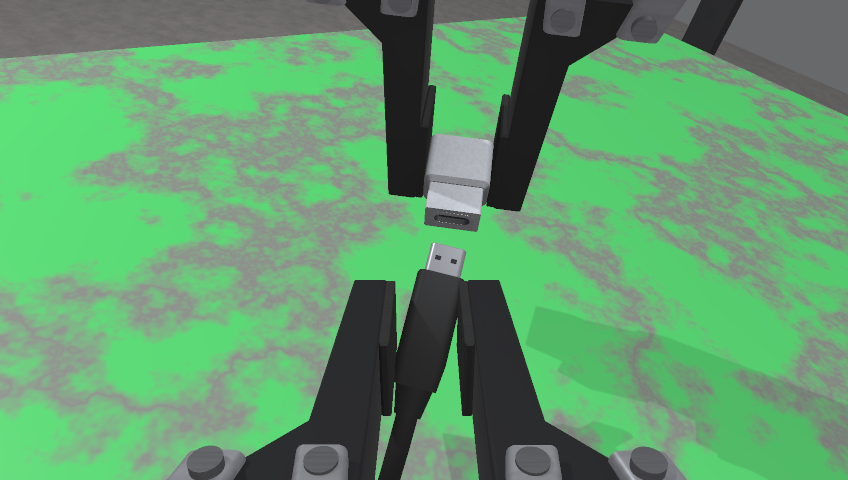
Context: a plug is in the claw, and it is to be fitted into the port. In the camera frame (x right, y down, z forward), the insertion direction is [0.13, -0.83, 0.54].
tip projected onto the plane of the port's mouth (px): (454, 207)

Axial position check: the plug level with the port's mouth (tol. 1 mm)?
no

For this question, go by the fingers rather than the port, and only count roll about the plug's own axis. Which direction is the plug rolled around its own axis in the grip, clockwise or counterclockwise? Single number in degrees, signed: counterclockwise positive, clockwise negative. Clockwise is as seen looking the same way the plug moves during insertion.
-1
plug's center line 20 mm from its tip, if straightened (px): (438, 326)

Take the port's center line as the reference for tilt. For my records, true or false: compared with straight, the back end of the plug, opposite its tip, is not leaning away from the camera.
False

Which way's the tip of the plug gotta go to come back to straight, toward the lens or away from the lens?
Away
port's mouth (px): (451, 219)
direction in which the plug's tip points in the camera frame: [0.24, -0.94, 0.24]

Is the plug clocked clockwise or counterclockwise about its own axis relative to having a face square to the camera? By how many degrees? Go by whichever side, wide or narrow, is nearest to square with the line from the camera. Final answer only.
0°

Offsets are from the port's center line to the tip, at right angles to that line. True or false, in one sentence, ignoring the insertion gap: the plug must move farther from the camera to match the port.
True, it must move farther from the camera.

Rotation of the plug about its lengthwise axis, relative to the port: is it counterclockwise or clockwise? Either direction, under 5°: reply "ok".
ok
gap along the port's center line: 11 mm

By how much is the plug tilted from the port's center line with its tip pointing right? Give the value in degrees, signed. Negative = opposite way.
6
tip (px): (449, 246)
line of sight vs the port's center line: 55°
